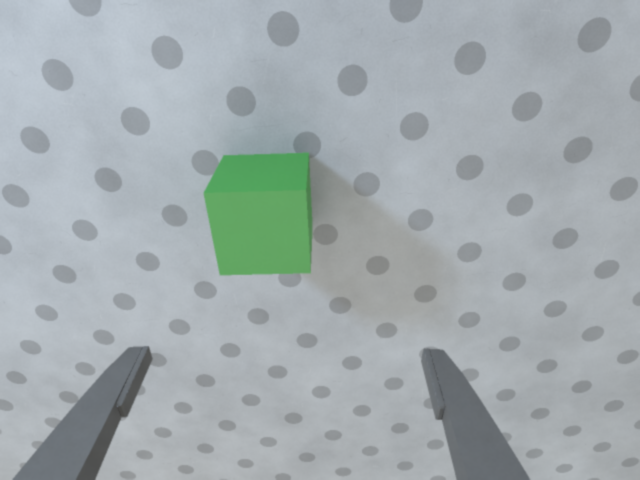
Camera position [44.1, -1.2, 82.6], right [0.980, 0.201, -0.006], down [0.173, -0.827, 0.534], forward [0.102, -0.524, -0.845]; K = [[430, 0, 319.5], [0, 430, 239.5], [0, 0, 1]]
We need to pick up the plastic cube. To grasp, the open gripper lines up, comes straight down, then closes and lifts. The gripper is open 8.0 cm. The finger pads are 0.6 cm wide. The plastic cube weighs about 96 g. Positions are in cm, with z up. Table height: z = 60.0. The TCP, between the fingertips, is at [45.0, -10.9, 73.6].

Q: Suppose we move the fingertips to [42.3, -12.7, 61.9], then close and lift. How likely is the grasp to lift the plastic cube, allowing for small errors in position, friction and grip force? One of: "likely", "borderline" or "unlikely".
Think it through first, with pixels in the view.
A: Open fingertips: [173, 205] and [321, 206]
Their height above the table: 1.9 cm
Way in: clear.
The fingers overlap it by 2.8 cm from their tips.
Width at the pads: 4.7 cm
Once gripped, the pads press on it head-on.
Weight: about 96 g
Center of mass: [265, 212], 0.2 cm horizontally from the middle of where it's gripped
The pads can hold that.
Answer: likely

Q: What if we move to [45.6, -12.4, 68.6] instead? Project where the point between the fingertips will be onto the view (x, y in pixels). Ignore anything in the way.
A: [301, 287]

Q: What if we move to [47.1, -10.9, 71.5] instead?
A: [349, 314]

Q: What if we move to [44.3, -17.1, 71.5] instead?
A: [247, 415]

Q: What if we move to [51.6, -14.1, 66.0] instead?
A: [416, 302]

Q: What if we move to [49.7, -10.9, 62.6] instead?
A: [389, 206]

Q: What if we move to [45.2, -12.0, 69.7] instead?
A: [291, 297]

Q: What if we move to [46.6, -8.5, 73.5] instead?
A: [358, 298]
